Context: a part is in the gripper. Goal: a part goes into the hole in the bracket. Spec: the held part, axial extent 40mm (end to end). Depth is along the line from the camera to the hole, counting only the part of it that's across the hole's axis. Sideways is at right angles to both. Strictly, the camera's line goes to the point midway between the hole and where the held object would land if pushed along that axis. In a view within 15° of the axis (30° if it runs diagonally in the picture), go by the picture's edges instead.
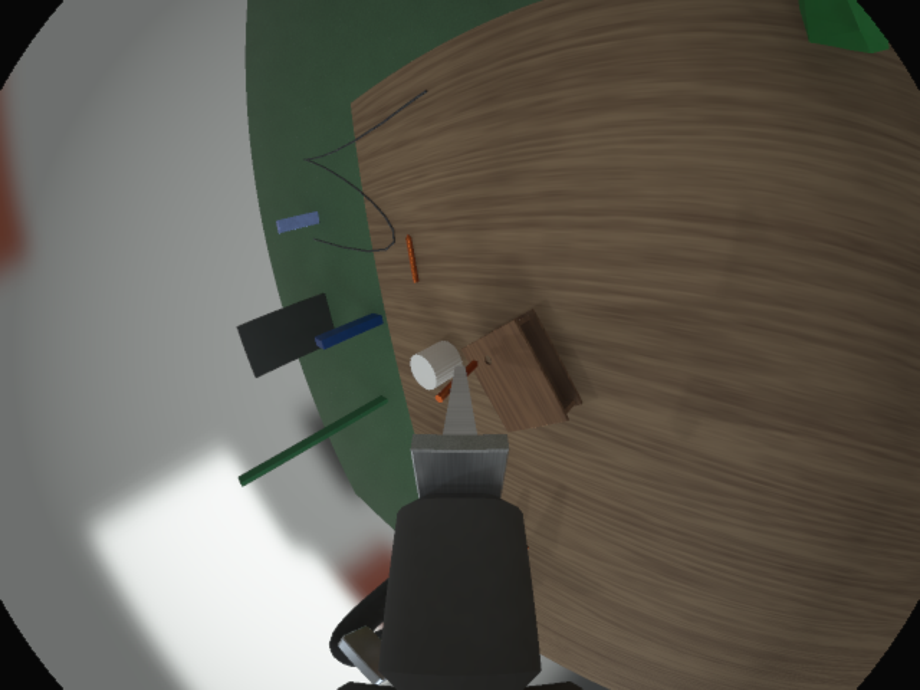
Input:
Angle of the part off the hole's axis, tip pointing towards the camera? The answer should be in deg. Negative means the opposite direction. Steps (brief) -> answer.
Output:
If it were straight, the part would be seen about 50° from end-on
It's seen about 48° from end-on
Its rear end leans 50 - 48 = 2° towards the camera, so its tip points away from the camera
Answer: -2
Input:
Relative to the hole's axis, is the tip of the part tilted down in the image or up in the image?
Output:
Up
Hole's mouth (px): (487, 360)
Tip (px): (477, 361)
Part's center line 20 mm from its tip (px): (459, 378)
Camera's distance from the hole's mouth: 21.4 cm
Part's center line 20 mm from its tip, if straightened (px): (455, 375)
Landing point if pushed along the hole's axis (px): (486, 354)
